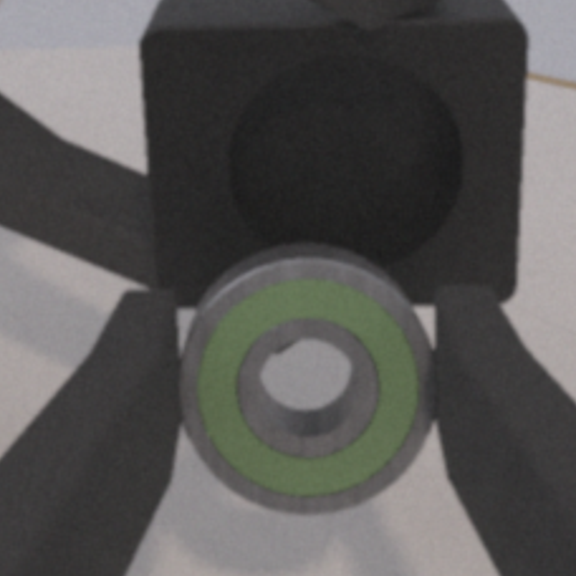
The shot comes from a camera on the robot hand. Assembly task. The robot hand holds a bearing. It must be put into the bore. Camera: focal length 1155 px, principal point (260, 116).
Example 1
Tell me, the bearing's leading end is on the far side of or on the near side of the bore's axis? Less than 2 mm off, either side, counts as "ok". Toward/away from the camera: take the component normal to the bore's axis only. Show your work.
Leading end at (305, 364), bore at (345, 167)
Gap along the axis ≈ 16.1 mm
Pushed straight in, it lands at (304, 309)
Its miss has a component of 139.8 px to the far side
Scale that way ≈ 6.01 px/mm
Offset = 139.8 / 6.01 = 23.3 mm
Final answer: far side
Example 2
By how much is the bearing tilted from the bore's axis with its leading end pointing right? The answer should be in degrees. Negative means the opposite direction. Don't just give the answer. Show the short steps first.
Leading end at (305, 364)
10 mm back along its center line: (307, 385)
If it were straight, that would be at (305, 403)
The difference has a component of 3.2 px right
At about 7.49 px/mm, that's 3.2 / 7.49 = 0.4 mm
Its tail end leans asin(0.4 / 10) = 2° that way, so its leading end points left
Final answer: -2
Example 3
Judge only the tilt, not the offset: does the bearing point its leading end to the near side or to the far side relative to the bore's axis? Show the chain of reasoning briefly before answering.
If it were straight, the bearing would be seen about 31° from end-on
It's seen about 16° from end-on
Its tail end leans 31 - 16 = 15° to the near side, so its leading end points to the far side
Final answer: far side
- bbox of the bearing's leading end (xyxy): [183, 244, 426, 482]
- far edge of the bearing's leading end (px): (313, 483)
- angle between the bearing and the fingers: 15°
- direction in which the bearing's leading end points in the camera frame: [0.00, -0.07, 1.00]
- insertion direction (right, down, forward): [0.03, -0.32, 0.95]
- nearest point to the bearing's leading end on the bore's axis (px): (350, 211)
